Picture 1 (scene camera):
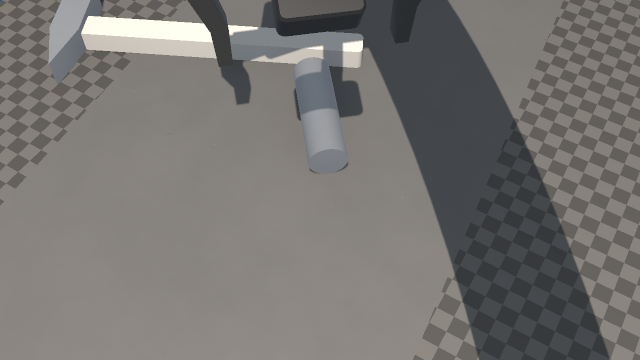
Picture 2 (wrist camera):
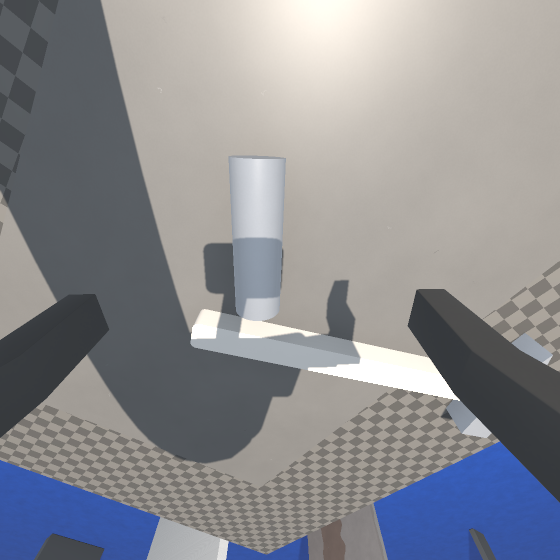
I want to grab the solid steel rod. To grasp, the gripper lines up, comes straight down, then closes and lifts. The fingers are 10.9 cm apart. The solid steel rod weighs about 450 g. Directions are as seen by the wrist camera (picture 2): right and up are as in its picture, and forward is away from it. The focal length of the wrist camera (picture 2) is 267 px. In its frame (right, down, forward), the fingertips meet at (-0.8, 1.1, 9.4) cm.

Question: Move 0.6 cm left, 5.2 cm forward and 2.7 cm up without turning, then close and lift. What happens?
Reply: It slips out of the fingers as they lift.

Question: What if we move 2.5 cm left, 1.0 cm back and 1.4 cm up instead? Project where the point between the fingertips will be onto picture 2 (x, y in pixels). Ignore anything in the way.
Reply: (173, 268)

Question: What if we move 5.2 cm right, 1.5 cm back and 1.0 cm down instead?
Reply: (425, 350)
